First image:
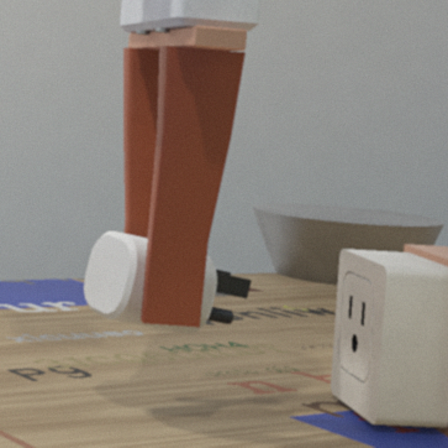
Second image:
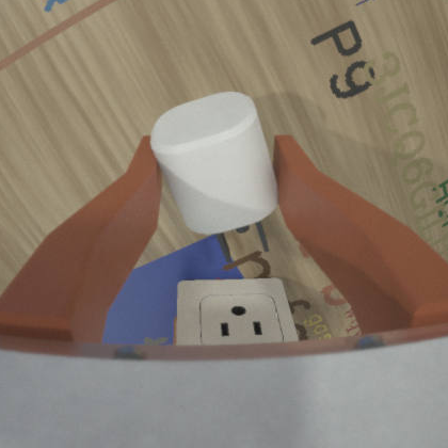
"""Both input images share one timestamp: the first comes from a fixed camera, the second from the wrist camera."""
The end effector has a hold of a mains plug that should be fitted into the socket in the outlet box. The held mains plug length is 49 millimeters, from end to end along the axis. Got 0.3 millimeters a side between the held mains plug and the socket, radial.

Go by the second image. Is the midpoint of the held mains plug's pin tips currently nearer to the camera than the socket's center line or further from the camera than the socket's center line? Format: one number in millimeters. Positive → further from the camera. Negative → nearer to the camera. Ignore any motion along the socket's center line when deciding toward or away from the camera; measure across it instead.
-6.5
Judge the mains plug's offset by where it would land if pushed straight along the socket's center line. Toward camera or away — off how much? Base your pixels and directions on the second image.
6.5 mm toward the camera.
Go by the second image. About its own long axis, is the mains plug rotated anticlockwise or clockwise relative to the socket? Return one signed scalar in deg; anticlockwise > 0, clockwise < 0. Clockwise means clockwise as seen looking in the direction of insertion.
0
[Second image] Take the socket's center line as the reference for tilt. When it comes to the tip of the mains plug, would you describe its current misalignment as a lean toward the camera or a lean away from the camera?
Away
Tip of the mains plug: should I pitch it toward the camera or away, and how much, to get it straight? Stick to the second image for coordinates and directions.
Toward, 13°
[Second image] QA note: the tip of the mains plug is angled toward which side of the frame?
Right
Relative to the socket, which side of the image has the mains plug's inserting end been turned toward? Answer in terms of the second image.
Right
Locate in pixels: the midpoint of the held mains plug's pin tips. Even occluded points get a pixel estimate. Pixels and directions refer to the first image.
(234, 300)
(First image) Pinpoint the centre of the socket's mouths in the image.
(355, 325)
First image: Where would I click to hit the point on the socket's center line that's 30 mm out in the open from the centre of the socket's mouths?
(268, 321)
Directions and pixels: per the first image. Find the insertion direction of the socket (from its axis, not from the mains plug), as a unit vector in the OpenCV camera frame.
[1.00, 0.06, 0.08]
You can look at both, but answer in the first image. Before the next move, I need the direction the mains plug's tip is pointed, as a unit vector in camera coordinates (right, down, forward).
[0.89, 0.23, 0.38]
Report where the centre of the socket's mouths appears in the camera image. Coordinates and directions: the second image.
(239, 320)
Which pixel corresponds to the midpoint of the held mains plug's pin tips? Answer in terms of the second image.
(245, 240)
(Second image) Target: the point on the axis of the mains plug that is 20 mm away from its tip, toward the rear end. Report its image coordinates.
(229, 196)
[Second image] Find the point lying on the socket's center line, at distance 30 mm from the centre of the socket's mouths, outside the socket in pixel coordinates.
(243, 259)
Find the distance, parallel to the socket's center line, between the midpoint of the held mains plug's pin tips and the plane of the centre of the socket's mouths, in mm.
42.0 mm
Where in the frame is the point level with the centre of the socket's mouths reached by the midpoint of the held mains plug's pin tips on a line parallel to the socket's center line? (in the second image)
(239, 331)
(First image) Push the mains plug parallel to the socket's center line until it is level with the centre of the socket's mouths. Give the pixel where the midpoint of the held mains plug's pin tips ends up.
(357, 306)
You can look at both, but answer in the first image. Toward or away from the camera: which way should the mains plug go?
Away from the camera
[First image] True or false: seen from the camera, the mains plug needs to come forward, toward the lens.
False
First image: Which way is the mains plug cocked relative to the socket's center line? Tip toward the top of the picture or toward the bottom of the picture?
Down
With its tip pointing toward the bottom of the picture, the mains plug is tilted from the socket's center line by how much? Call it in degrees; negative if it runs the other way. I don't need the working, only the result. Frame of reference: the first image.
7
